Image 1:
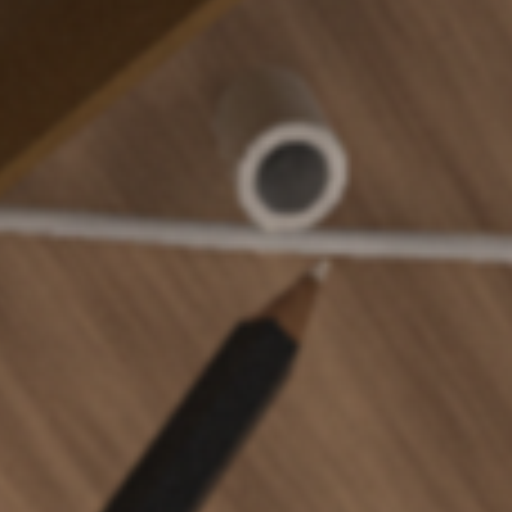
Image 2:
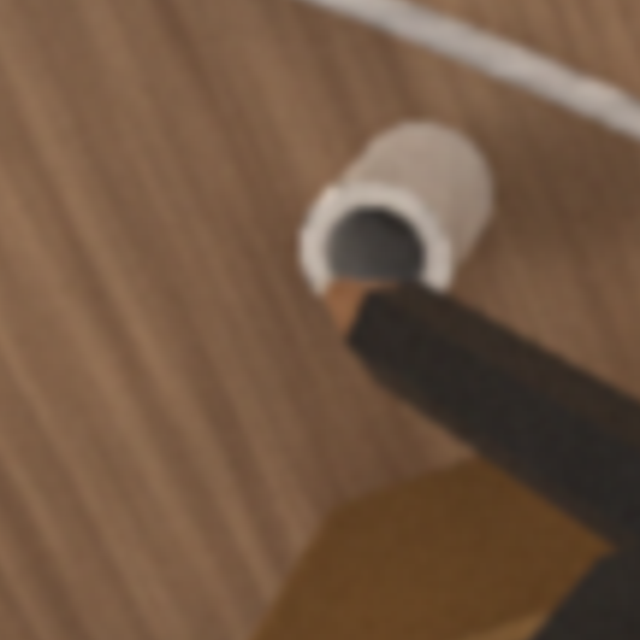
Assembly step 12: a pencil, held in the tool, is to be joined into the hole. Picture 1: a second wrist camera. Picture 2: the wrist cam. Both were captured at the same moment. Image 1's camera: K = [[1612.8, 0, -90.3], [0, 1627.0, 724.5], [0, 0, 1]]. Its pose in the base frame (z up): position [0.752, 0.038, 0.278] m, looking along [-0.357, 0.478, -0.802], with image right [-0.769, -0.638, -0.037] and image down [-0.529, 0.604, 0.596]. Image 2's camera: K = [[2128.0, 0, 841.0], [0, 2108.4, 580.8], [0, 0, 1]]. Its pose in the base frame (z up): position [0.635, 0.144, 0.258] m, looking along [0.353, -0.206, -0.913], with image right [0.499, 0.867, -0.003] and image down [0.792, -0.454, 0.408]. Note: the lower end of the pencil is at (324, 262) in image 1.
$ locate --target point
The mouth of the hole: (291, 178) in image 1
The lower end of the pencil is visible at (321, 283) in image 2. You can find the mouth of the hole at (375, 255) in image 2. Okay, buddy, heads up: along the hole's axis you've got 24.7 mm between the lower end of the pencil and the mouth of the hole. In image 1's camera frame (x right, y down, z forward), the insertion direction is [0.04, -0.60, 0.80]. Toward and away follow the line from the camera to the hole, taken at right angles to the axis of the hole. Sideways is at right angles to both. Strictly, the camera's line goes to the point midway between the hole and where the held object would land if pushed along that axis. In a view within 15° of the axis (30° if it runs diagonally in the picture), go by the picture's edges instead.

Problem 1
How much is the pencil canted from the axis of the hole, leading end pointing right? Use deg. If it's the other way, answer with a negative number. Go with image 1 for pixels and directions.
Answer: 31.1
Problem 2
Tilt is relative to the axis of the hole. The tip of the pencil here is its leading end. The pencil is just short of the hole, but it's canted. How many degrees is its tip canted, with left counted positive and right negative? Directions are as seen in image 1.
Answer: -31.1°
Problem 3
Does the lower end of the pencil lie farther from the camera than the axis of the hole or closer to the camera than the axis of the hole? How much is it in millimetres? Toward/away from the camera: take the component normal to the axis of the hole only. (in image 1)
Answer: 3.8 mm farther
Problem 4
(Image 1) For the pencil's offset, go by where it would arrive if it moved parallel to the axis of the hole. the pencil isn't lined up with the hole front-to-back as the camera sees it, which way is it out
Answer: back, away from the camera
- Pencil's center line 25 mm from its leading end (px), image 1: (255, 361)
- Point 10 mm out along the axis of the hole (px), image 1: (302, 200)
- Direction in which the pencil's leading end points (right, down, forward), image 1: [0.50, -0.67, 0.54]
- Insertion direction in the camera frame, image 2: [0.00, -0.41, 0.91]
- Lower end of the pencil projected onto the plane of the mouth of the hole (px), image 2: (372, 221)
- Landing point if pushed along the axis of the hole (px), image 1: (297, 202)
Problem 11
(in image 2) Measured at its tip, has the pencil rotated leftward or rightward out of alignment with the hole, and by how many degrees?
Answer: Leftward, 31.2°
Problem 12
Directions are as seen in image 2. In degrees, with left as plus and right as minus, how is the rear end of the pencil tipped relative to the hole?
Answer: -31.2°
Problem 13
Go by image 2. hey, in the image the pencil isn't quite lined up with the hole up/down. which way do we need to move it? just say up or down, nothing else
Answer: down
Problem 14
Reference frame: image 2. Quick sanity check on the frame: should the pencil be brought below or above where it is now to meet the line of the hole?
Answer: Below
